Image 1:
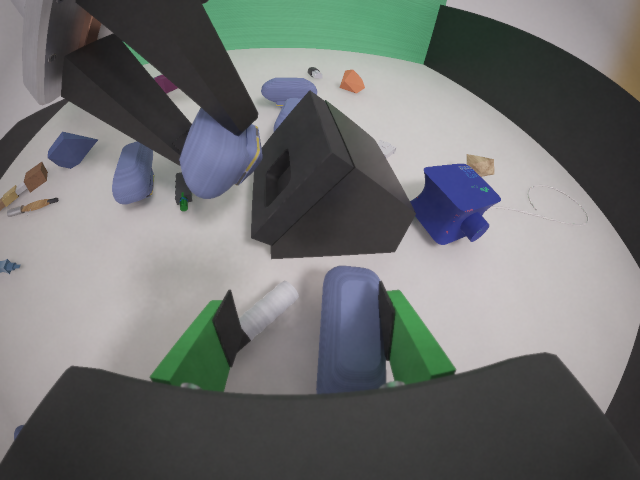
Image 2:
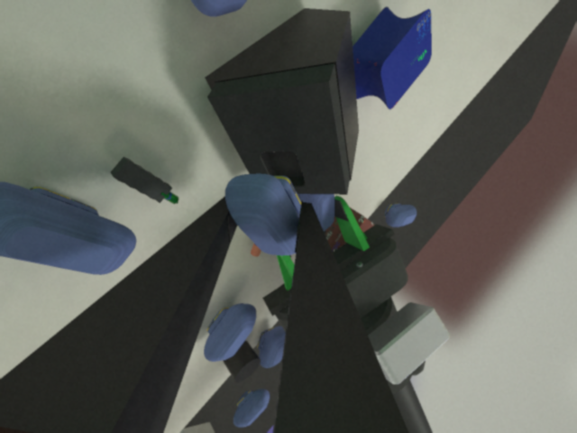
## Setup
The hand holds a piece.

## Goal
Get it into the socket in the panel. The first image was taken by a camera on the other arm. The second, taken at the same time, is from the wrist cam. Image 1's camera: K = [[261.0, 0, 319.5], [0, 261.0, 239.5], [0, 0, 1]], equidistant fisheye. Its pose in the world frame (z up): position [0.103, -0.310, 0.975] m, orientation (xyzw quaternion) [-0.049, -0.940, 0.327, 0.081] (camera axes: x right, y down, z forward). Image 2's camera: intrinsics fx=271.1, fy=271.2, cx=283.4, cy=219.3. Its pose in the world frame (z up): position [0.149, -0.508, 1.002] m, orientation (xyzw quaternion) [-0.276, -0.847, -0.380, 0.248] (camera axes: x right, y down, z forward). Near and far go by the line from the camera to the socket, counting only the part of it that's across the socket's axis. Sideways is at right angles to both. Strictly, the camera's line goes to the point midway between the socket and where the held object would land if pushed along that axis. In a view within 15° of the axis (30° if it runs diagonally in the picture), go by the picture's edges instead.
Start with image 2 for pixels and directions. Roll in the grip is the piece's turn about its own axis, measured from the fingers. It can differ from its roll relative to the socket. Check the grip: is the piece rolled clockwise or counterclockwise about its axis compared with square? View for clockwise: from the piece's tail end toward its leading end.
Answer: counterclockwise
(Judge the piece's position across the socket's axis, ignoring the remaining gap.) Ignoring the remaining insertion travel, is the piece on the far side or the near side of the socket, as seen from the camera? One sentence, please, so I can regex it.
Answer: It is on the near side.
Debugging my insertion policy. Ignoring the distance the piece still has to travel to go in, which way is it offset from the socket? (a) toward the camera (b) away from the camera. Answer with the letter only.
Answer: a
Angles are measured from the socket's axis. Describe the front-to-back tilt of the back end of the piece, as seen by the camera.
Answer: Leaning away from the camera
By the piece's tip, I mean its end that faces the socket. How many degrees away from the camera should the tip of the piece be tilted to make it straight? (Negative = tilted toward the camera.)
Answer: 4°
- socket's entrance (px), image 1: (276, 176)
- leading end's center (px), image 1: (256, 158)
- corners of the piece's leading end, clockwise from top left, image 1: (261, 144), (262, 158), (251, 173), (251, 158)
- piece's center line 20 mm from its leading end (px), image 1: (216, 141)
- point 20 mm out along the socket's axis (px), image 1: (239, 158)
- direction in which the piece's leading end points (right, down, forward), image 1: [0.74, 0.25, 0.62]
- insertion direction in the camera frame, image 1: [0.74, 0.32, 0.59]
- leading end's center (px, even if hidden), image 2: (280, 185)
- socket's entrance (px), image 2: (283, 170)
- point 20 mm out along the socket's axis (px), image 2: (274, 199)
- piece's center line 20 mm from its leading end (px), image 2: (270, 218)
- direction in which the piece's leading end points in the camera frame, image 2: [0.24, -0.86, 0.44]
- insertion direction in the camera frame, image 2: [0.24, -0.83, 0.51]
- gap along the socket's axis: 12.5 mm
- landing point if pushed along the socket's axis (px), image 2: (286, 167)
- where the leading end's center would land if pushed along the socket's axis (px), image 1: (279, 170)
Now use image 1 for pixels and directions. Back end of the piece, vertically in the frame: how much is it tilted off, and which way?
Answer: 3°, down
